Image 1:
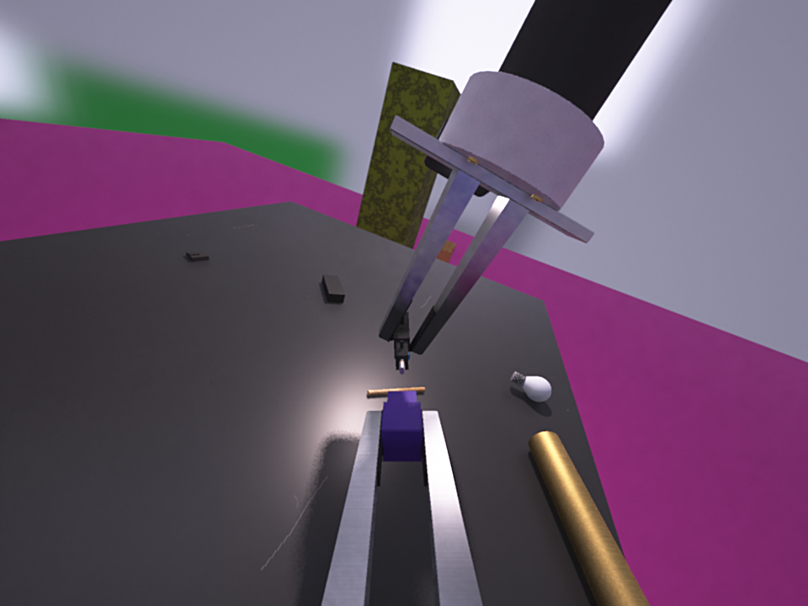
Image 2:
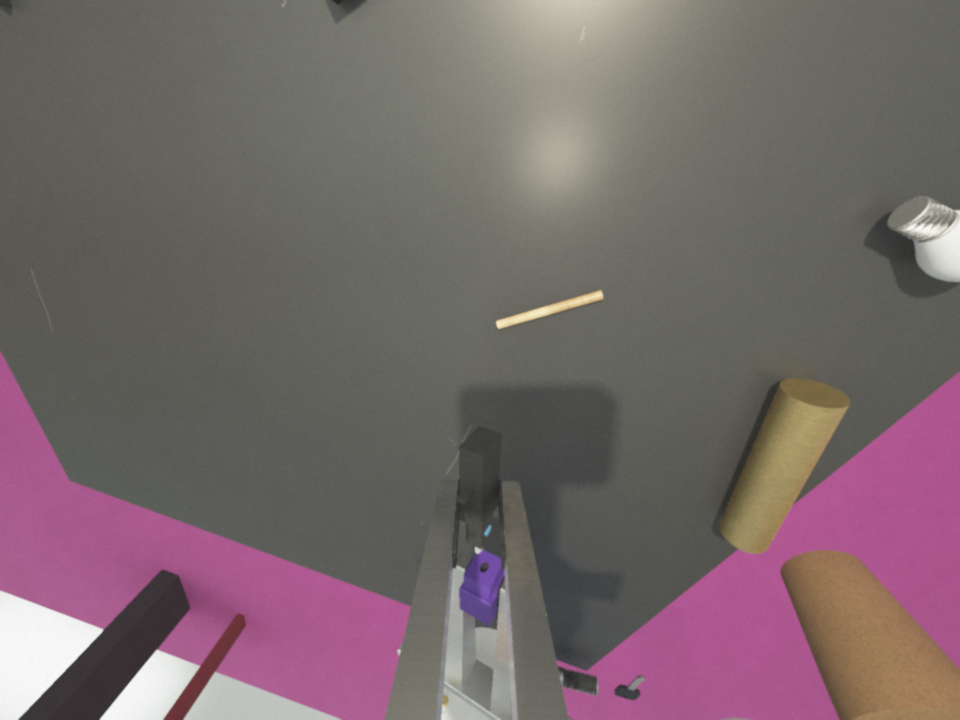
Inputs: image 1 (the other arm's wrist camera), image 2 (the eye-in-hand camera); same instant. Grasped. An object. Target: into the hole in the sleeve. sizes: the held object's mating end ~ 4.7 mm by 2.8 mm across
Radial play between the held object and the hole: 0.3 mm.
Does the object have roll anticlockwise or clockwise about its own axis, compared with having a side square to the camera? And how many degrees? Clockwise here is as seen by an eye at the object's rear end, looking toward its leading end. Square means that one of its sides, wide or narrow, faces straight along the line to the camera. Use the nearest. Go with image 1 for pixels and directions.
Hard to tell from this view: probably between 26° clockwise and 4° anticlockwise. I'd look again from closer, or from another side.
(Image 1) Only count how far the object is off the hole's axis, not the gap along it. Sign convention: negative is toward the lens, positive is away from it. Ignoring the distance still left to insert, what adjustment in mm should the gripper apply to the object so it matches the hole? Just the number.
5.2
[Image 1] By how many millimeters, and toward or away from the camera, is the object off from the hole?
5.2 mm toward the camera.
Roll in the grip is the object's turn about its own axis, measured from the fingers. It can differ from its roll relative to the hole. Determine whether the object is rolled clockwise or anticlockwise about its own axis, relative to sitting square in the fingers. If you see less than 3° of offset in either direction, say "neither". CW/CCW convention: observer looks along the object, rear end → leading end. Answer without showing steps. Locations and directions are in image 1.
clockwise
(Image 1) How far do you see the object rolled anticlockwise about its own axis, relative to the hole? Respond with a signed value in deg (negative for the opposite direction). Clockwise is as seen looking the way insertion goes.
-1
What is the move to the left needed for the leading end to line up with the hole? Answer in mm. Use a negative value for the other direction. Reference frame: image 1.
0.0
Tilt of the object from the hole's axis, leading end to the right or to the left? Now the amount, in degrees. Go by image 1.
0°
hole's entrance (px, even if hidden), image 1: (402, 403)
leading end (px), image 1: (402, 370)
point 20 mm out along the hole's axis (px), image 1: (402, 376)
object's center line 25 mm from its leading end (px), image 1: (402, 345)
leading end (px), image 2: (479, 549)
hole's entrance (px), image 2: (484, 567)
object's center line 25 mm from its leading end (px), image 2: (479, 504)
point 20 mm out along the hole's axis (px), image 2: (484, 536)
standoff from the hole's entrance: 18.0 mm
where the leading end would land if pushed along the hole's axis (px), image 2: (478, 577)
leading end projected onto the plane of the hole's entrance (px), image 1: (402, 394)
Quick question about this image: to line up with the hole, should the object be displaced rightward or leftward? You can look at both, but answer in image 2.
It should be displaced rightward.
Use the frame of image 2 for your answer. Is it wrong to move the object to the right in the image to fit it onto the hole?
No
